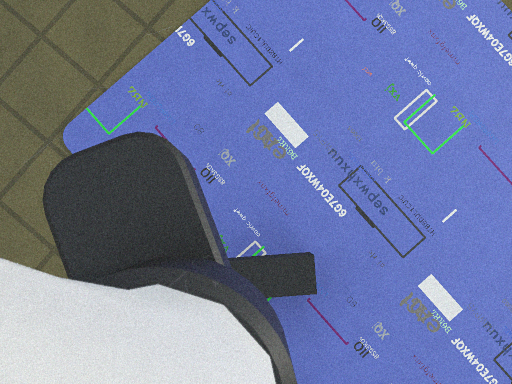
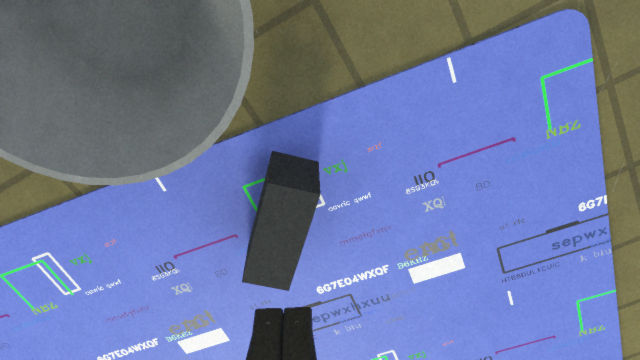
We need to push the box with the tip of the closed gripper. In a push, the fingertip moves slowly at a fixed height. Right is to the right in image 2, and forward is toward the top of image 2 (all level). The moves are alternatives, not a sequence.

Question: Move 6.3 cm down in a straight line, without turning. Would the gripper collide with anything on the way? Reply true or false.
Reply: false

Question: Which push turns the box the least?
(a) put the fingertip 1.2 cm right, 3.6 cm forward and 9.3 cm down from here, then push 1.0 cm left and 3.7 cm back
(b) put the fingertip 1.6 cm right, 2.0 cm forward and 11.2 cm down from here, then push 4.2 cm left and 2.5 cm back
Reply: (a)

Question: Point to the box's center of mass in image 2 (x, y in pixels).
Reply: (280, 221)

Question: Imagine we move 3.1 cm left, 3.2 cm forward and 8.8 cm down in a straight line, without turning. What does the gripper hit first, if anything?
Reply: The bowl

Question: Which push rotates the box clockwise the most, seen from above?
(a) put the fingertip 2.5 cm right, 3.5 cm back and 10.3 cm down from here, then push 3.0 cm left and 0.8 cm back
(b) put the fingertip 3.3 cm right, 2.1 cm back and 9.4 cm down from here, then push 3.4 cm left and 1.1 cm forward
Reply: (a)

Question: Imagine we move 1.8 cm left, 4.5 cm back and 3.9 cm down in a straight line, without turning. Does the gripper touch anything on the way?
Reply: No
